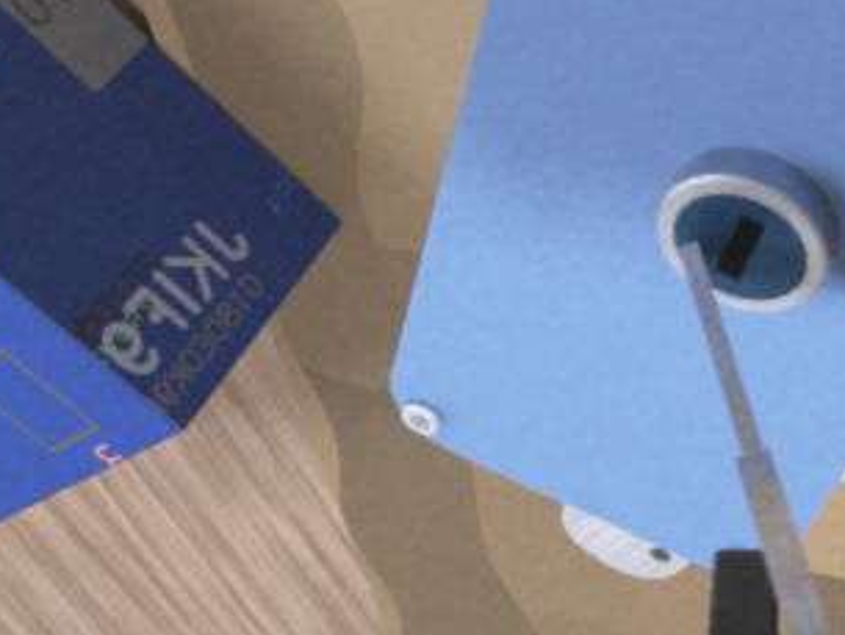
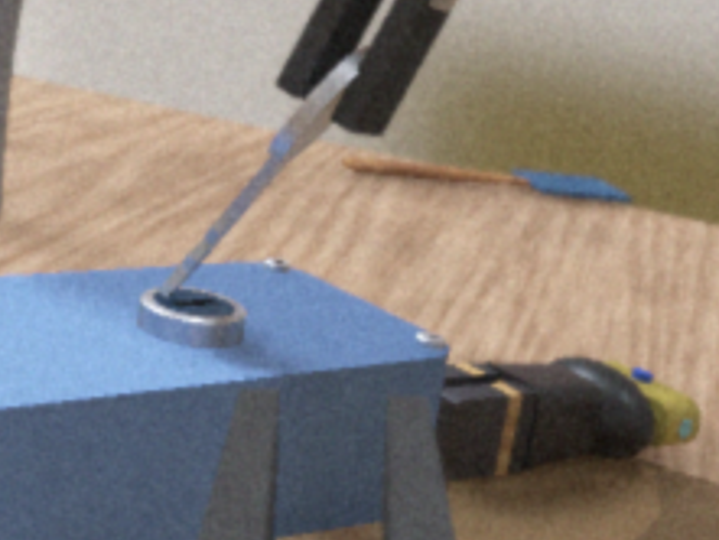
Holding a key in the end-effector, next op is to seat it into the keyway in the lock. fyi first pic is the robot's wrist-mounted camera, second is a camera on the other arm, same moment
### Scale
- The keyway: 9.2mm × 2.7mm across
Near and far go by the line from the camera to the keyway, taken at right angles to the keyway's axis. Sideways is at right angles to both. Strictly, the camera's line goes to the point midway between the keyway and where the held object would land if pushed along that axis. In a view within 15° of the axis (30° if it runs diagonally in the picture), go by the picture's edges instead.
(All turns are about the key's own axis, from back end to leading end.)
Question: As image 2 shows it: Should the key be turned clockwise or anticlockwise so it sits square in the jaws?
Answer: Clockwise

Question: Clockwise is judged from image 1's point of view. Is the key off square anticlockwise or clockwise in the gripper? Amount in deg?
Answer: Anticlockwise, 11°

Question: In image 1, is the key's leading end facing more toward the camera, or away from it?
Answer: Away
